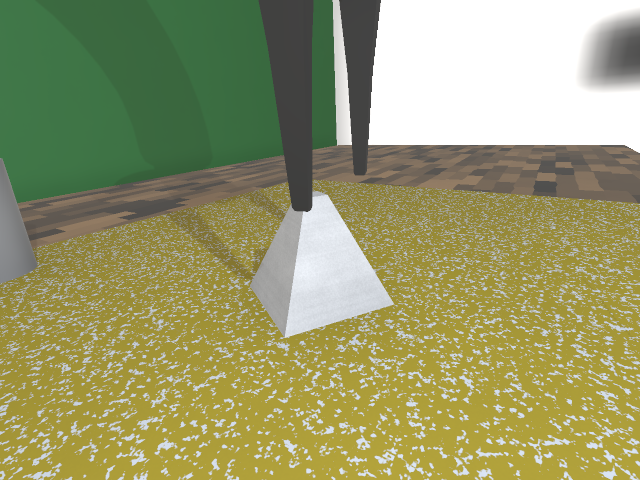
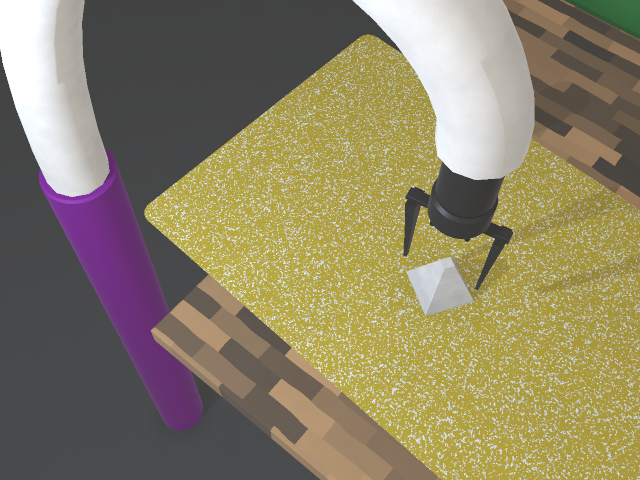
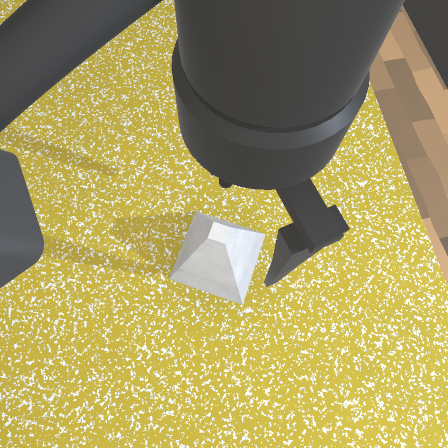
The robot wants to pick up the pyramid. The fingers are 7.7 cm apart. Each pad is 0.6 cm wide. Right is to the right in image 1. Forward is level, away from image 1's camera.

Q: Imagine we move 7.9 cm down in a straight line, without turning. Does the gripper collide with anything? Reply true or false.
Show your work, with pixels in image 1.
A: Path of the gripper's tip: (337, 188) to (342, 335)
Height above the table: 5.7 cm to -2.2 cm
After 5.8 cm, a finger hits the table at (364, 270).
Answer: true
